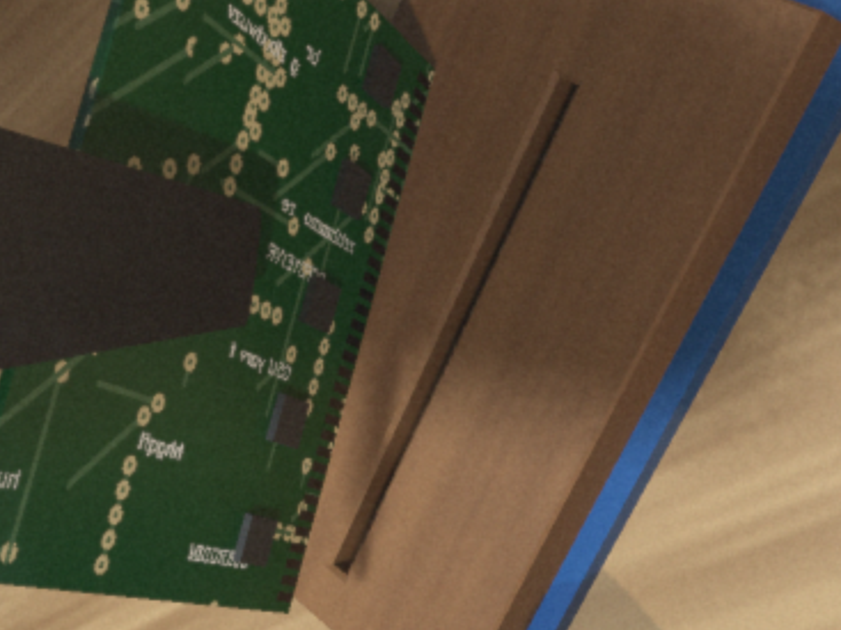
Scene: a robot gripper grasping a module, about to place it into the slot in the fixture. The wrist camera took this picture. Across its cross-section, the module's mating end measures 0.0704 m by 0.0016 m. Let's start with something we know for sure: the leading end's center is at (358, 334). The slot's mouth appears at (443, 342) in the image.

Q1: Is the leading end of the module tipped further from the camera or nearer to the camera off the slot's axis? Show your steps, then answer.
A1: Leading end at (358, 334)
20 mm back along its center line: (278, 293)
If it were straight, that would be at (252, 333)
The difference has a component of 21.4 px nearer to the camera
At about 6.75 px/mm, that's 21.4 / 6.75 = 3.2 mm
Its rear end leans asin(3.2 / 20) = 9° that way, so its leading end points further from the camera
Final answer: Further
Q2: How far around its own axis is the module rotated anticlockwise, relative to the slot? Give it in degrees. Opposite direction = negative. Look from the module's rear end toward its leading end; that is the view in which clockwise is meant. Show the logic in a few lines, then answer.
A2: Across its leading end, its midline runs from (287, 600) to (427, 79)
Matched to the slot, that would run from (216, 559) to (507, 100)
So it's rolled about 20° anticlockwise
Final answer: 20
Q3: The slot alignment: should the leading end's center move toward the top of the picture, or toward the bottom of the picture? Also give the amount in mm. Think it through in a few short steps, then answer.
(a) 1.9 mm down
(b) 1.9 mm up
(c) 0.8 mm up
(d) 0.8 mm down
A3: Leading end at (358, 334), slot at (443, 342)
Gap along the axis ≈ 11.5 mm
Pushed straight in, it lands at (410, 335)
Its miss has a component of 6.5 px toward the top of the picture
Scale that way ≈ 7.7 px/mm
Offset = 6.5 / 7.7 = 0.8 mm
Final answer: d
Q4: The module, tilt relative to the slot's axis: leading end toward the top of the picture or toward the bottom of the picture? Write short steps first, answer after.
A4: Leading end at (358, 334)
20 mm back along its center line: (278, 293)
If it were straight, that would be at (252, 333)
The difference has a component of 40.5 px toward the top of the picture
At about 8.93 px/mm, that's 40.5 / 8.93 = 4.5 mm
Its rear end leans asin(4.5 / 20) = 13° that way, so its leading end points toward the bottom of the picture
Final answer: Down
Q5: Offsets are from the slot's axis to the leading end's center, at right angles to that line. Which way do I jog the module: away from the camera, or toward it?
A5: toward
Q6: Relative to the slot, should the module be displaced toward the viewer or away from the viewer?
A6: Toward the viewer
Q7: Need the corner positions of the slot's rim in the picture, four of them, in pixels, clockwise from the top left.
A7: (555, 78), (573, 87), (344, 573), (330, 562)
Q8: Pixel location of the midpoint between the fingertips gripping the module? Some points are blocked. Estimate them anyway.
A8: (219, 260)
